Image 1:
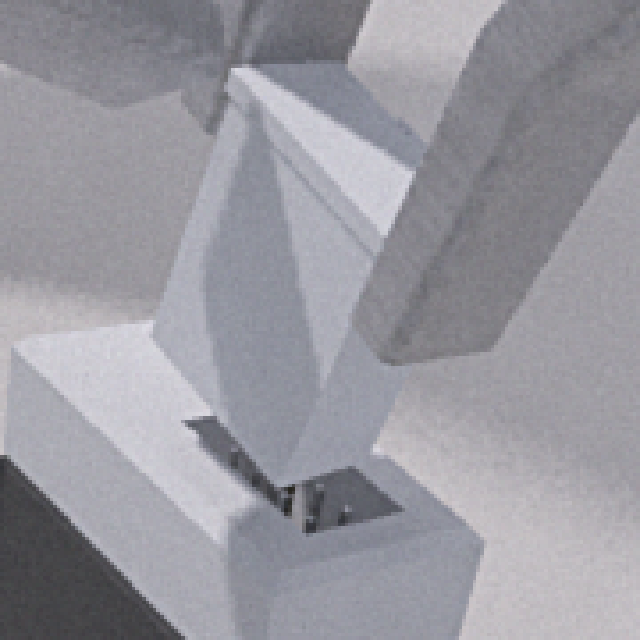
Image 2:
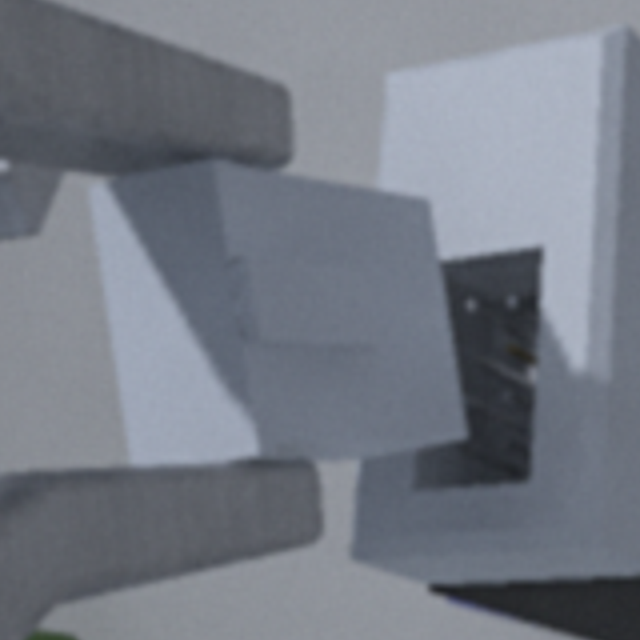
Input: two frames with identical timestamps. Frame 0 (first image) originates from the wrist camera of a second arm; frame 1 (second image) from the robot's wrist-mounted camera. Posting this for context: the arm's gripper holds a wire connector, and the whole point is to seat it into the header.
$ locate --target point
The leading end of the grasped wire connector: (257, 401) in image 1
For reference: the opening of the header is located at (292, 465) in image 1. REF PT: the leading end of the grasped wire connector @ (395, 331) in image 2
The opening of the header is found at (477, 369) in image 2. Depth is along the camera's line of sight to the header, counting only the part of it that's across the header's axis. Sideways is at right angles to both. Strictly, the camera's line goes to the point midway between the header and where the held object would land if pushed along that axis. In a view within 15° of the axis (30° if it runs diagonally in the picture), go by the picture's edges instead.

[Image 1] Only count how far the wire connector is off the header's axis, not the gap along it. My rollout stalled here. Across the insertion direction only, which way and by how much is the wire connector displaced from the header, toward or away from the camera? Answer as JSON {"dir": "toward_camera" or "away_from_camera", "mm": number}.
{"dir": "toward_camera", "mm": 1.3}
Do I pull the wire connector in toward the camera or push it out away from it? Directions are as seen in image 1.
Push it out away from the camera, 1.3 mm.
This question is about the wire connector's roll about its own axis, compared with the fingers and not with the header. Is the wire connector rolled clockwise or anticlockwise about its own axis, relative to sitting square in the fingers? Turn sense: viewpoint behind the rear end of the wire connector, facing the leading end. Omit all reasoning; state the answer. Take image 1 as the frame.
anticlockwise
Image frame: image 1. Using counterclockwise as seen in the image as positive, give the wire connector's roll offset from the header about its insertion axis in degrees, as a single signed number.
6
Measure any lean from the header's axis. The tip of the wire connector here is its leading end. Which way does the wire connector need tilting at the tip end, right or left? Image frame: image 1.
Right
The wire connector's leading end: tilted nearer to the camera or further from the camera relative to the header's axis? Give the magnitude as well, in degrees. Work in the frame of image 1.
11° further
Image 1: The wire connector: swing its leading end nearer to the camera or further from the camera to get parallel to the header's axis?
nearer
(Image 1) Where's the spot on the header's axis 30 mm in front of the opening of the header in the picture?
(351, 161)
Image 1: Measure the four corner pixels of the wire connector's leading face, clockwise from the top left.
(148, 339), (240, 318), (365, 463), (276, 491)
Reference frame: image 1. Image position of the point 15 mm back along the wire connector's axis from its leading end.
(310, 274)
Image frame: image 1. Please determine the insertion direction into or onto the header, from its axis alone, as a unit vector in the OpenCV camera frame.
[-0.24, 0.76, 0.61]
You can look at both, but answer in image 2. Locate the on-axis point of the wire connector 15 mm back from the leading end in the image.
(286, 325)
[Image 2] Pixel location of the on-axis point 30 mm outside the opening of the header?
(257, 255)
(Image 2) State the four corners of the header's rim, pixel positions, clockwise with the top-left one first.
(428, 262), (544, 245), (530, 482), (412, 491)
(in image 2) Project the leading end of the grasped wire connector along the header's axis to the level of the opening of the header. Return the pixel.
(439, 353)
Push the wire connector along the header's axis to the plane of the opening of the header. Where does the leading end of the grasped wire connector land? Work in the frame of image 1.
(246, 463)
